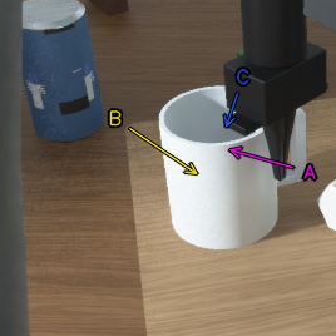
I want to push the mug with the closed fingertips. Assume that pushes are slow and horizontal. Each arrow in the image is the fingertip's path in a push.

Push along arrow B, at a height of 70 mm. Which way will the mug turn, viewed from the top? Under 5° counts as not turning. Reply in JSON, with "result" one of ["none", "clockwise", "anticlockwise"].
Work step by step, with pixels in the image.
The push goes from (129, 128) to (196, 173).
In the image, it goes mostly right.
The center of mass is at (228, 173). Projected to the push's height, it's at (226, 143).
The push's line passes below the center of mass.
Pushing right, below the center of mass, turns it counterclockwise.
Answer: {"result": "anticlockwise"}
